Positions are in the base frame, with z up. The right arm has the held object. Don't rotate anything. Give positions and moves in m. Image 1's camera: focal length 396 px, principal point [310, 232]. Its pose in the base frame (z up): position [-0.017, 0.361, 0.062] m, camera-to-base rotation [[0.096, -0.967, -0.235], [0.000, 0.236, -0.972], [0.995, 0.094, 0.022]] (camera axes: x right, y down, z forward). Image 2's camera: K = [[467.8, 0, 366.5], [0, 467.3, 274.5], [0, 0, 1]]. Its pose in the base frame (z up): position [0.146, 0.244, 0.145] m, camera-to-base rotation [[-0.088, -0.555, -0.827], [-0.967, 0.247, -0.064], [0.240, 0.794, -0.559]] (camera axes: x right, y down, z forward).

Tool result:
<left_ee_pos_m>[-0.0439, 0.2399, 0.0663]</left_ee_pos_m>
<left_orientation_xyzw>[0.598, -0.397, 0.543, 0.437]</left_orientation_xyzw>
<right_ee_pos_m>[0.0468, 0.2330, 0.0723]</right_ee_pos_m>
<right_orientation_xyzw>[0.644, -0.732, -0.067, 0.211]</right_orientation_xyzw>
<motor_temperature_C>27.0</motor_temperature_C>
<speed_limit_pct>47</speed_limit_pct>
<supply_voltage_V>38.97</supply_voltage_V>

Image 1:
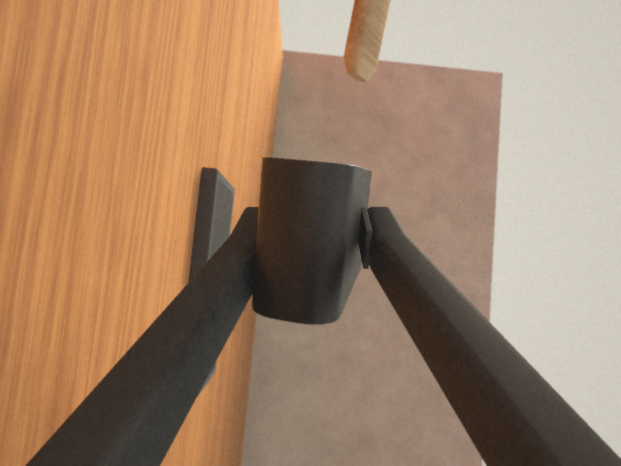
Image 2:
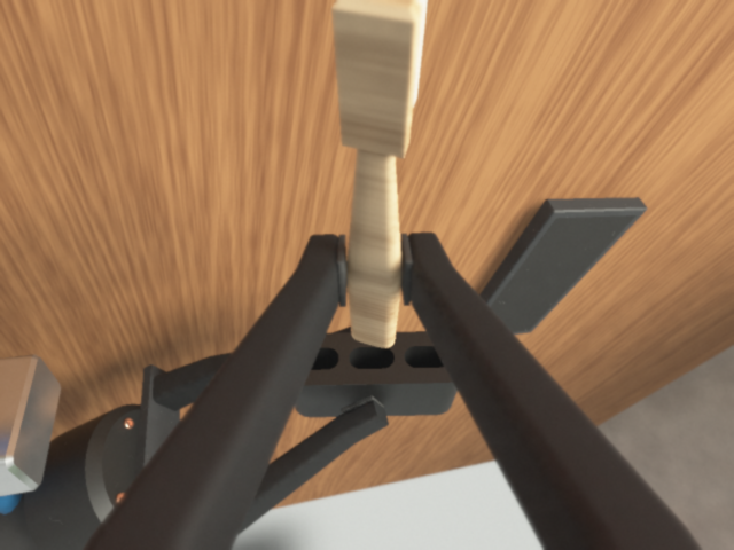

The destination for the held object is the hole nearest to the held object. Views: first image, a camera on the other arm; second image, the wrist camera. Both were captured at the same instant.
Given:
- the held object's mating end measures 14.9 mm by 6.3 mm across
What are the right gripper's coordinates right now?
[0.0468, 0.2330, 0.0723]
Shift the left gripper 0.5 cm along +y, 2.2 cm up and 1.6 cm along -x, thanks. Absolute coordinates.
[-0.0599, 0.2449, 0.0883]
